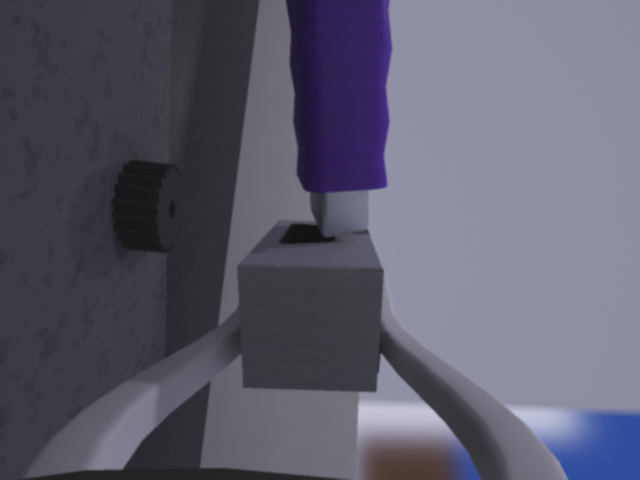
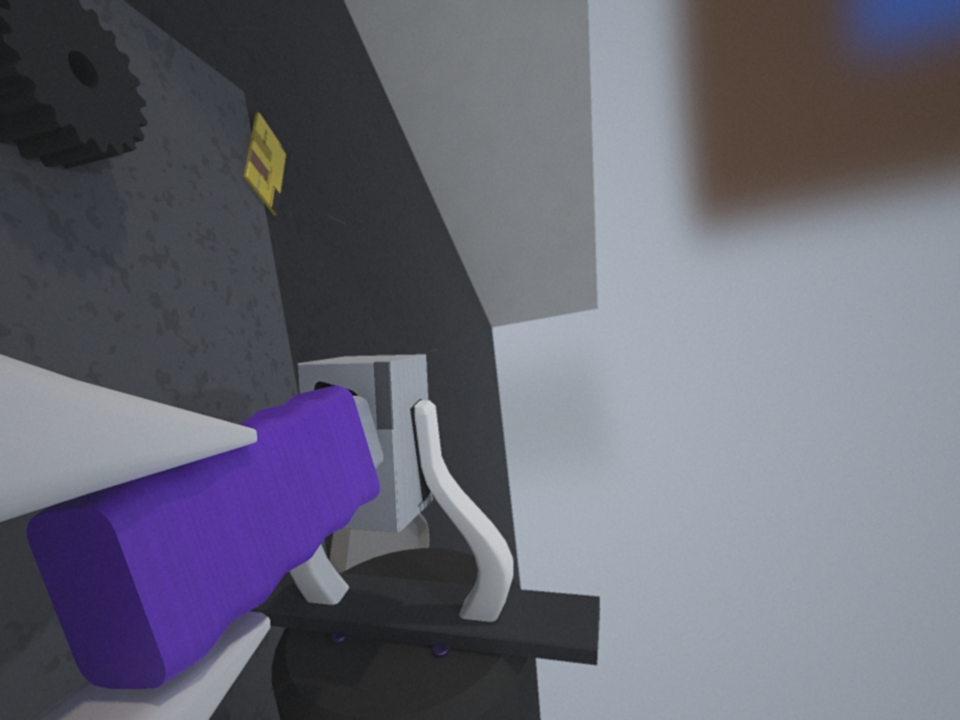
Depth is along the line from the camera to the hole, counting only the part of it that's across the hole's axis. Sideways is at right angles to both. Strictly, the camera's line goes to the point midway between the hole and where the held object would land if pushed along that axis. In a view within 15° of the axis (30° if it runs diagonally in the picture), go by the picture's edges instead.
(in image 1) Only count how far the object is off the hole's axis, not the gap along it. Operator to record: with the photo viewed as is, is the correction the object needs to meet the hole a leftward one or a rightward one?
Leftward

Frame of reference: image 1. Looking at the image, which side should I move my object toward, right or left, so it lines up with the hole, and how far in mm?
Left, 7 mm

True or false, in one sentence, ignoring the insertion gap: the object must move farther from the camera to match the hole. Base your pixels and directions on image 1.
True, it must move farther from the camera.

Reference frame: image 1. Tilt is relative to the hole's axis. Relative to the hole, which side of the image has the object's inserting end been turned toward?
Right

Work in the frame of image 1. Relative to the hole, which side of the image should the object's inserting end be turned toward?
Left

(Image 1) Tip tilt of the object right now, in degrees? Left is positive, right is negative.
-3°

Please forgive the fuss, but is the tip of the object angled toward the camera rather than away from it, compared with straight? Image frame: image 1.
No

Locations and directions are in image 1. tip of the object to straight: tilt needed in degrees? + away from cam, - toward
-7°
